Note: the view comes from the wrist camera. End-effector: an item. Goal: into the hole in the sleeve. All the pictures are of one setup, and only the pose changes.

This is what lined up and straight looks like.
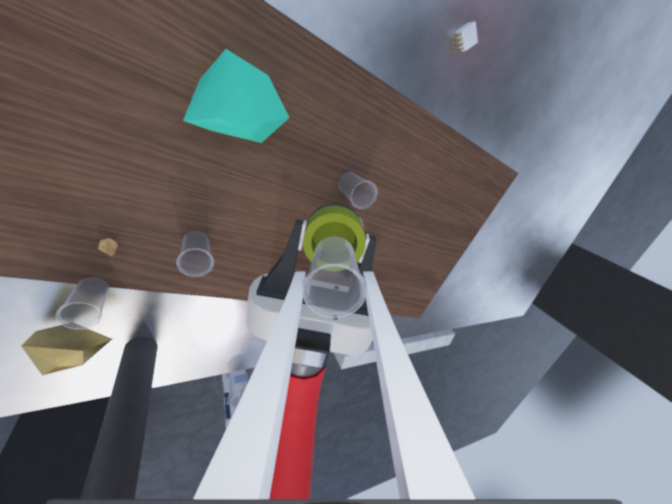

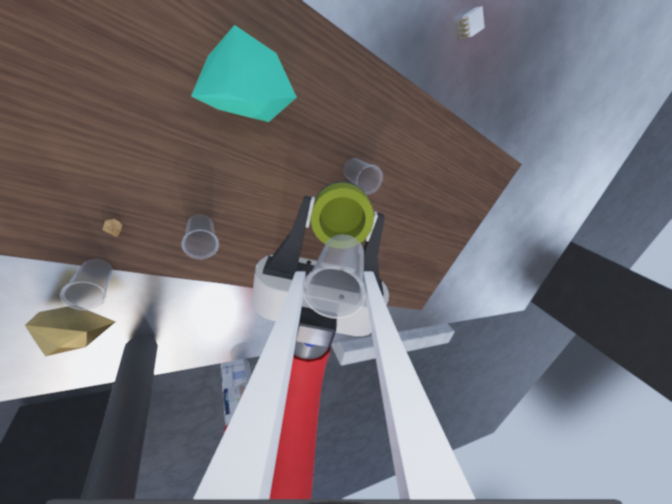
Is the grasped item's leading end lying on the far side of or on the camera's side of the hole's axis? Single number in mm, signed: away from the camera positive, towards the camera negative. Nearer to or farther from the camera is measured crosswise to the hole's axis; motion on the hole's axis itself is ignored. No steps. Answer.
+14.8

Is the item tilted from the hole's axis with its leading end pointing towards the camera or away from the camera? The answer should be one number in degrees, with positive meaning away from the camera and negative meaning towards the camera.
-3

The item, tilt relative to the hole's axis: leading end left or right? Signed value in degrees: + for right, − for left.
+9
